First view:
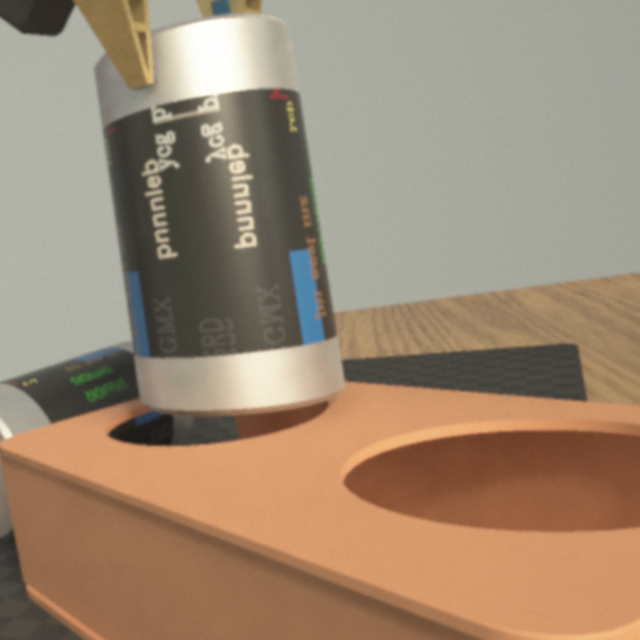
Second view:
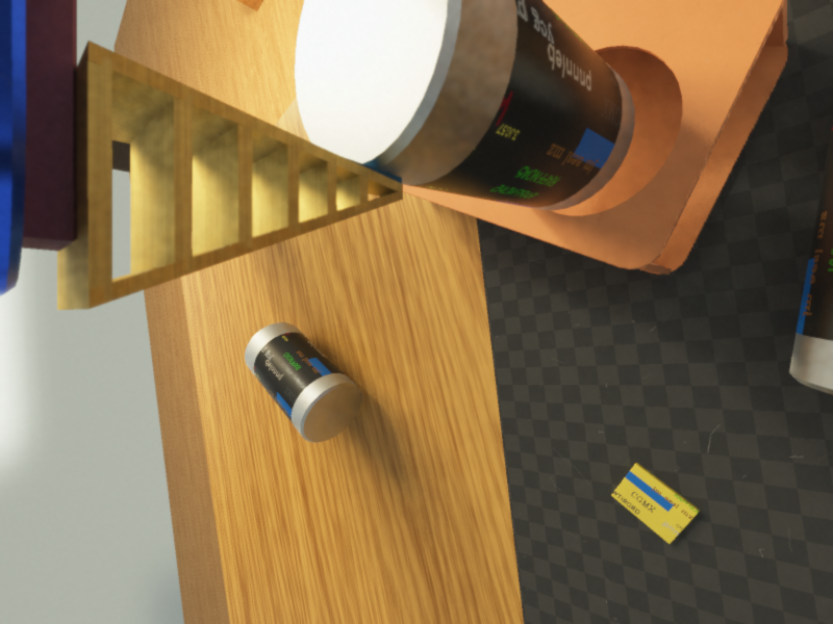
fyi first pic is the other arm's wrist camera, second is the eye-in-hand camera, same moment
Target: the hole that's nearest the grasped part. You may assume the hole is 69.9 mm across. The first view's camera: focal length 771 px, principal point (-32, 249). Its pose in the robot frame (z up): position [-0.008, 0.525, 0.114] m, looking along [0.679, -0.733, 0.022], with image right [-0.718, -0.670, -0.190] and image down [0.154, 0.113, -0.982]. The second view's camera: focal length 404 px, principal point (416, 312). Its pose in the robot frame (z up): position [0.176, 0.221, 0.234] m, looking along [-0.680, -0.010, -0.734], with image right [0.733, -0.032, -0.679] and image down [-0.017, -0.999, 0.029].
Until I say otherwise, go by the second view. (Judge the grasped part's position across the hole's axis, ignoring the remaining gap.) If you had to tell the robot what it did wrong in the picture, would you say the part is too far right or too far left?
I'd say it's too far left.
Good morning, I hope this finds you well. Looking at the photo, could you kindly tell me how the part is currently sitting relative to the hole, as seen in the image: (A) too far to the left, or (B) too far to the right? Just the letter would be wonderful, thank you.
A
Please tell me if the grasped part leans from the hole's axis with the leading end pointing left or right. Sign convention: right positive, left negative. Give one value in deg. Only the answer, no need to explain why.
1
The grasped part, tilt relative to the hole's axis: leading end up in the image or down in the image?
Up
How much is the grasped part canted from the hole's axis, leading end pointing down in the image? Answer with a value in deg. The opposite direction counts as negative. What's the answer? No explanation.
-4
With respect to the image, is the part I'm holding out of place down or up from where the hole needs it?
down
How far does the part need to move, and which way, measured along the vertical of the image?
1 mm toward the top
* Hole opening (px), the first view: (212, 414)
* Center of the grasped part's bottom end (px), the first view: (239, 397)
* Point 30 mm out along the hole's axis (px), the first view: (193, 323)
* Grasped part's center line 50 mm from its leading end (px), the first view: (216, 240)
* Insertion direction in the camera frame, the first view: [0.19, 0.98, -0.02]
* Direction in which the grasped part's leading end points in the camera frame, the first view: [0.13, 0.99, -0.05]
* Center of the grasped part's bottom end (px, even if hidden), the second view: (560, 140)
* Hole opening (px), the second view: (587, 134)
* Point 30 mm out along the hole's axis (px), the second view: (558, 111)
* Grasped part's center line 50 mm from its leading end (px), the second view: (499, 110)
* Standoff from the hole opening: 5 mm
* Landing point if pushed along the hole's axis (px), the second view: (565, 143)
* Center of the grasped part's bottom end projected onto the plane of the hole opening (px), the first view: (242, 413)
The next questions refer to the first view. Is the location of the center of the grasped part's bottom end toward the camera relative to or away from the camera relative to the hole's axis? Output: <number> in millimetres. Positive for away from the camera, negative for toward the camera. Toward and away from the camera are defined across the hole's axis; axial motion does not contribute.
-4
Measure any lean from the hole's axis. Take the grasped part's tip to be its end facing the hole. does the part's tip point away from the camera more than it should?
no
